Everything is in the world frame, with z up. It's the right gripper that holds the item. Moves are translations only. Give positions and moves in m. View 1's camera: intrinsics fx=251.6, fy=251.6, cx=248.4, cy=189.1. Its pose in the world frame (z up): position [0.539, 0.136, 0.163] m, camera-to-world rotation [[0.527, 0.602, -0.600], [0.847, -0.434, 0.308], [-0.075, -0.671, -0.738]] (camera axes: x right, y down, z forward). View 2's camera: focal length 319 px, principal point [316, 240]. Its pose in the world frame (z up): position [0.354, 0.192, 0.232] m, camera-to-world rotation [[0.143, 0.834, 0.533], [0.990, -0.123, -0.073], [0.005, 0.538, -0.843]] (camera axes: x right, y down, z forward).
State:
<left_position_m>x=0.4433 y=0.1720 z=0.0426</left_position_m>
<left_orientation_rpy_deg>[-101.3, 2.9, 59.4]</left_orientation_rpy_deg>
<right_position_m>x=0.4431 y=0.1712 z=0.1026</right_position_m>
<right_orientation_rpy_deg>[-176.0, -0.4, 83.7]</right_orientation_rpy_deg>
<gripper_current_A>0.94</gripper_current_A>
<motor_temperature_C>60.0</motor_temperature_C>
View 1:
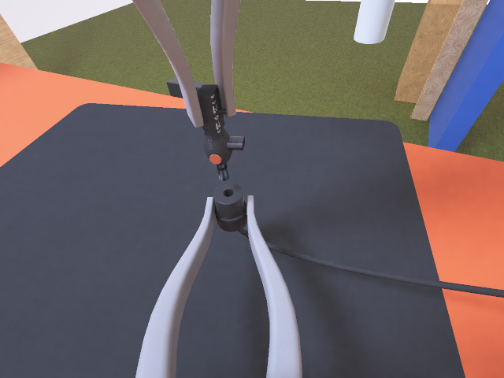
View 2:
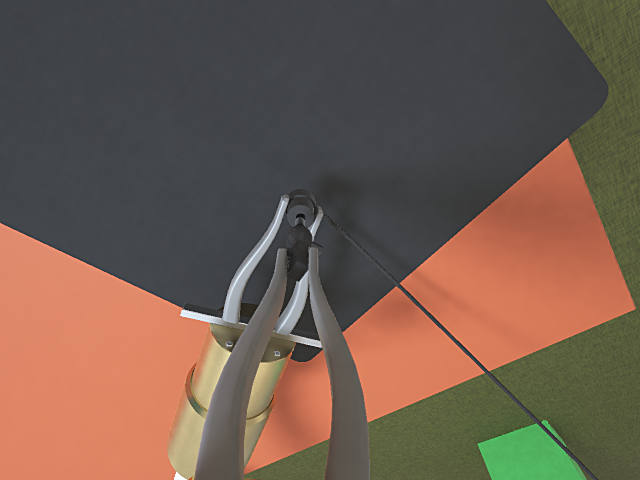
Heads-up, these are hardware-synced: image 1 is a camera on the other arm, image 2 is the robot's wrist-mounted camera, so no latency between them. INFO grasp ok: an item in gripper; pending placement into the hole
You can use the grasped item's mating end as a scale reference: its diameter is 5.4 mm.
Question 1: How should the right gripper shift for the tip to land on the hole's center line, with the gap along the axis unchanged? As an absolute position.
x=0.4456 y=0.1712 z=0.1027
